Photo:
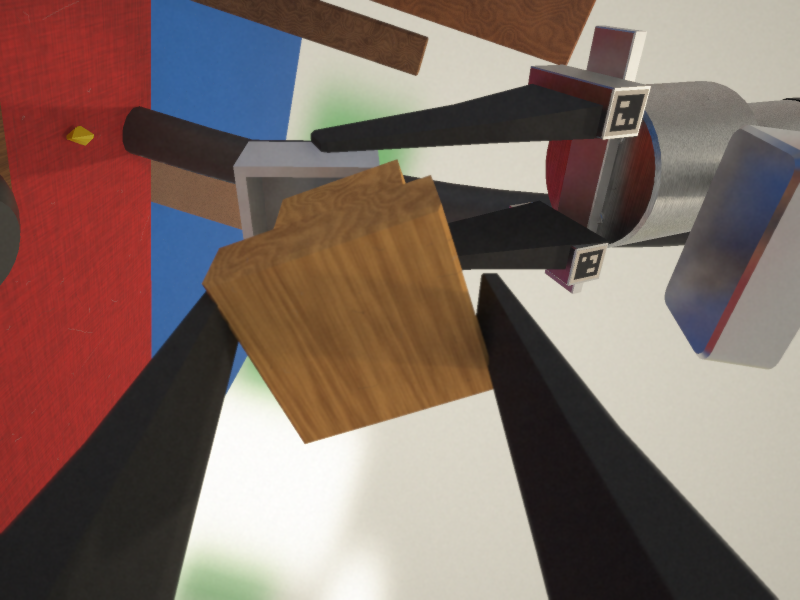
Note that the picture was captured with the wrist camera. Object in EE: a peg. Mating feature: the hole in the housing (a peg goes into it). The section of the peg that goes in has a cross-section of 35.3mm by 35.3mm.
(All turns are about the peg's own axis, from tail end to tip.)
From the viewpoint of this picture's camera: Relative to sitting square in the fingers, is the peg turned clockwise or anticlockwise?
Anticlockwise
